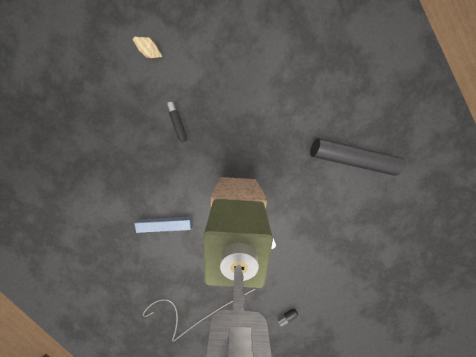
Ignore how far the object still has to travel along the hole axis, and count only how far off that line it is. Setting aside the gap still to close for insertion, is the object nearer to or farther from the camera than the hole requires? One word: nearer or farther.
nearer
